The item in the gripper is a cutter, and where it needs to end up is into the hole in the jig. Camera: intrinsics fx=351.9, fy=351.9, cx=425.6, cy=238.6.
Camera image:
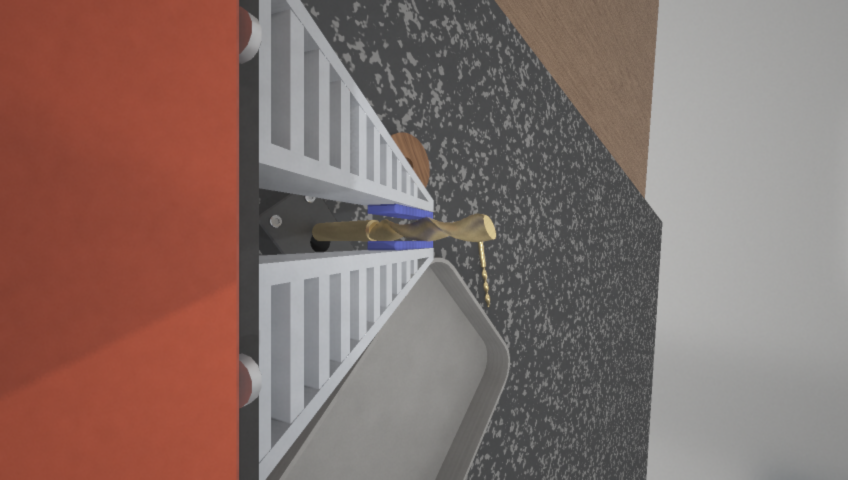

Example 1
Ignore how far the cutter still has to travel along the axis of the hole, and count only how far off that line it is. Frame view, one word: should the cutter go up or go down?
down

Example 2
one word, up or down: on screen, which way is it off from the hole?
up

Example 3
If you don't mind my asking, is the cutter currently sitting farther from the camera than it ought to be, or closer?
closer

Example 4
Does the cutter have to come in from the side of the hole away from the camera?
No

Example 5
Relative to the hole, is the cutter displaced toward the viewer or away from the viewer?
Toward the viewer
